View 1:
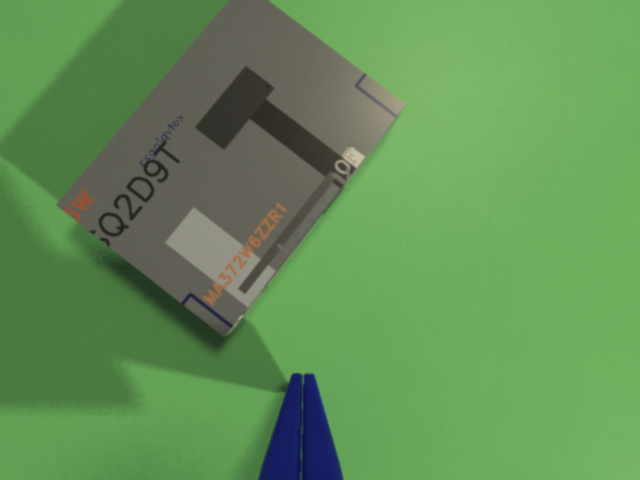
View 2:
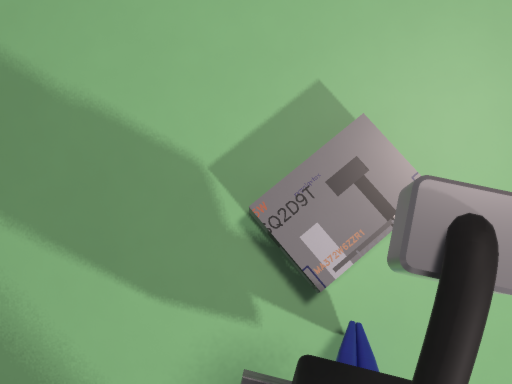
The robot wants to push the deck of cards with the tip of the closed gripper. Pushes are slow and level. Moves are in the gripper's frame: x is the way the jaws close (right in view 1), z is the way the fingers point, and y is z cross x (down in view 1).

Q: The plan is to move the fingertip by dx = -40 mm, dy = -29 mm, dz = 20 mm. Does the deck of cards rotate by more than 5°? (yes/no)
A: yes
